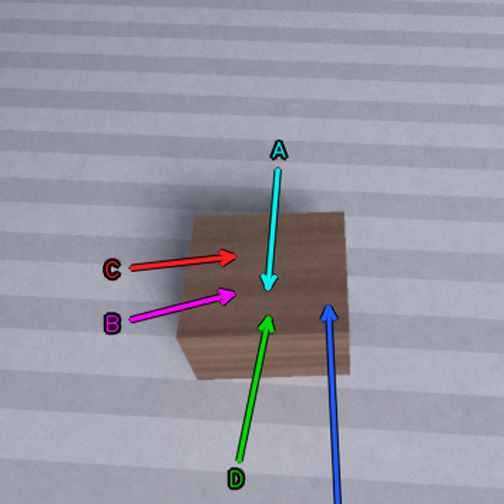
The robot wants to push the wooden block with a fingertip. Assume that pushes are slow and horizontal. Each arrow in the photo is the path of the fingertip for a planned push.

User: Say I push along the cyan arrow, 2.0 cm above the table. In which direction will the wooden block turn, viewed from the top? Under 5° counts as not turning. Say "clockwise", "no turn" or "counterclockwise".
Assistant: no turn
